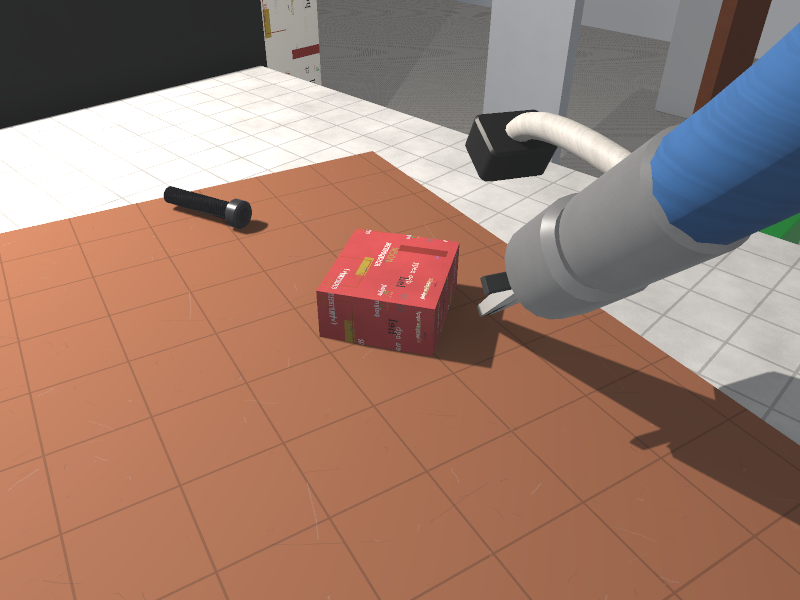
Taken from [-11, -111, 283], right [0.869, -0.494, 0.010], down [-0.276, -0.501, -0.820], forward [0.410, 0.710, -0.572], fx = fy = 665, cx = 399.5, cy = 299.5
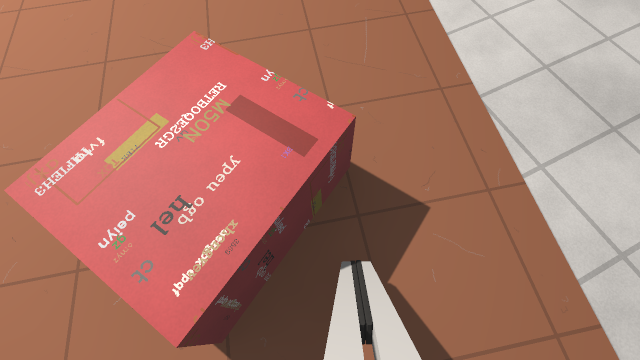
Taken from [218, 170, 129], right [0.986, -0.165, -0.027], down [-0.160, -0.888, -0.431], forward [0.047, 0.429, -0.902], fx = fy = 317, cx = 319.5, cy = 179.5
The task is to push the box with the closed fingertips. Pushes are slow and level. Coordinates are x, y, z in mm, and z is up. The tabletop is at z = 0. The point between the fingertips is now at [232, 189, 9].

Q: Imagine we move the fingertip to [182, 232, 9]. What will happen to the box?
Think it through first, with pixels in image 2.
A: The push goes from [355, 268] to [217, 186].
In image 2, it goes mostly left.
The center of mass is at [207, 176]. Projected to the push's height, it's at [215, 187].
The push's line passes through the center of mass.
Pushing left, through the center of mass, slides it with almost no turn.
Answer: It slides along with almost no turn.
